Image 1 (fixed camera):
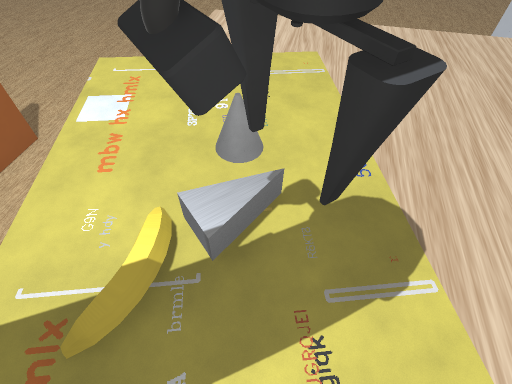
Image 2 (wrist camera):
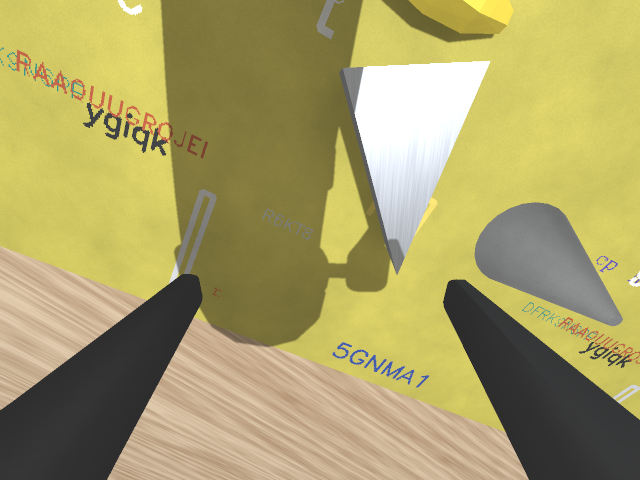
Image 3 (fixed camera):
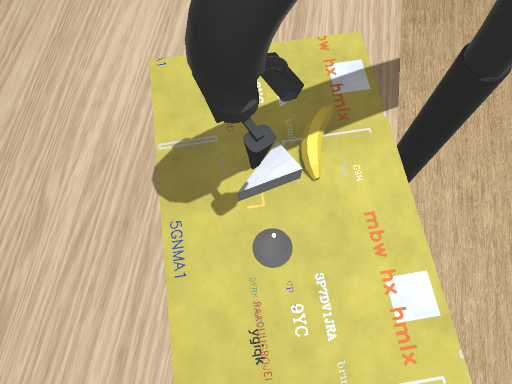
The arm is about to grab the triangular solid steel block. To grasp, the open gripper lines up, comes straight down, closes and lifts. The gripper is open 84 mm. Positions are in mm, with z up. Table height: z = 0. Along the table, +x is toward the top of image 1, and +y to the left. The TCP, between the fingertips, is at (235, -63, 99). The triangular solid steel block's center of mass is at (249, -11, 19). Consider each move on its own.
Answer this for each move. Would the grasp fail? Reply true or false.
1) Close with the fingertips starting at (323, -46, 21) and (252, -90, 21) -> true
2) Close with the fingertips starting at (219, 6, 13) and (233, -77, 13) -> true
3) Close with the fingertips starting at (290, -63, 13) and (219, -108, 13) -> true
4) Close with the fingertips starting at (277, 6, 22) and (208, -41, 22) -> false
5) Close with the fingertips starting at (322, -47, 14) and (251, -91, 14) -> true
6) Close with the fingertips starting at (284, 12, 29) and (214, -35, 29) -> false
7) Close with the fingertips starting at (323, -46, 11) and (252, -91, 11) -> true
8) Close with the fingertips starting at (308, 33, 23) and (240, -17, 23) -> true
